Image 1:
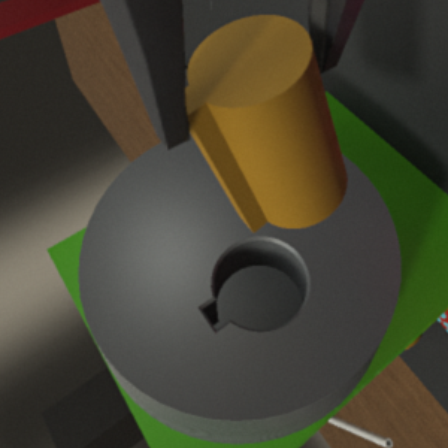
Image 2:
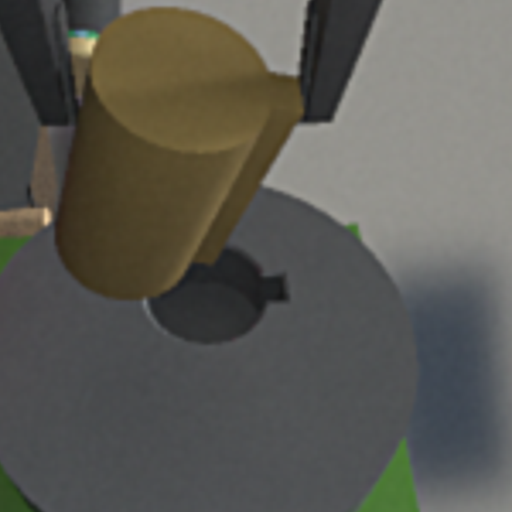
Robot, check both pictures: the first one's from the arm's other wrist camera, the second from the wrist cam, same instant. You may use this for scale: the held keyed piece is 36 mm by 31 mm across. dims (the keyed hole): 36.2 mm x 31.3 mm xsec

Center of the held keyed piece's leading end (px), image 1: [298, 183]
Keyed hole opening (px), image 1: [260, 281]
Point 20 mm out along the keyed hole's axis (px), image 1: [261, 251]
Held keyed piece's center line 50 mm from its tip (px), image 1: [255, 75]
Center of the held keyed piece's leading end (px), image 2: [123, 237]
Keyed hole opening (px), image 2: [205, 290]
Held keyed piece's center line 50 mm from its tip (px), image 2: [175, 97]
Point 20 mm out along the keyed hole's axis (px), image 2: [206, 244]
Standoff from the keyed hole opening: 32.7 mm
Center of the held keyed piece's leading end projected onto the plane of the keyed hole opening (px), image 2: [132, 313]
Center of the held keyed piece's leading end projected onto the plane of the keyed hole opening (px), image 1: [292, 236]

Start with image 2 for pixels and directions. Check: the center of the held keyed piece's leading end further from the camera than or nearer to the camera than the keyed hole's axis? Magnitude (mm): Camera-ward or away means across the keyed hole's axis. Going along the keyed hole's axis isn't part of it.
Nearer, 6.2 mm

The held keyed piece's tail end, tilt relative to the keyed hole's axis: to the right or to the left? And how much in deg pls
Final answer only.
Right, 14°

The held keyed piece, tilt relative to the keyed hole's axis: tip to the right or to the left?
Left

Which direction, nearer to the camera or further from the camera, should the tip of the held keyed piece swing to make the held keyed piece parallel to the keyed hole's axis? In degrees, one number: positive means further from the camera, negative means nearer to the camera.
-9

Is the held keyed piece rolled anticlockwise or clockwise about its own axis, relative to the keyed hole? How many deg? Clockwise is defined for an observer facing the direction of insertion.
Clockwise, 2°

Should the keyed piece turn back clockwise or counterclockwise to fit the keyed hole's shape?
counterclockwise

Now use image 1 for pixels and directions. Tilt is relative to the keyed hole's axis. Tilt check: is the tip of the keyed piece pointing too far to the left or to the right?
right

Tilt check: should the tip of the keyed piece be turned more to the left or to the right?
left
